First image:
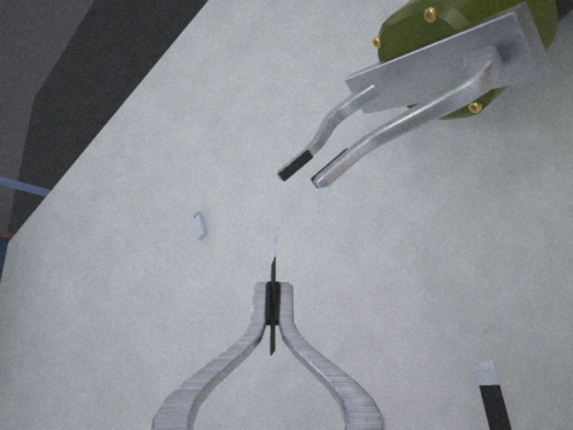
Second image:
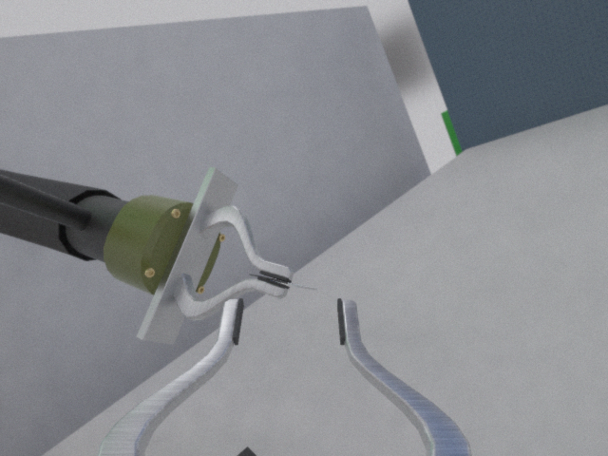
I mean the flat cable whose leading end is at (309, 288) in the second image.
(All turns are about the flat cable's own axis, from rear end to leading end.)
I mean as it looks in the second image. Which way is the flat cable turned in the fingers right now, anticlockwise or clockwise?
anticlockwise
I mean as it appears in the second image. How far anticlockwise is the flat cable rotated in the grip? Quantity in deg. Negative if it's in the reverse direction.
10
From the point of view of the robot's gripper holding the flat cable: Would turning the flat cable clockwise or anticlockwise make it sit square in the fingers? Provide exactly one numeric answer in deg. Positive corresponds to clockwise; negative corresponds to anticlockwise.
-10
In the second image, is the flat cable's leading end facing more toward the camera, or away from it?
toward
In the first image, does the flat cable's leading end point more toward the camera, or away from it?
away
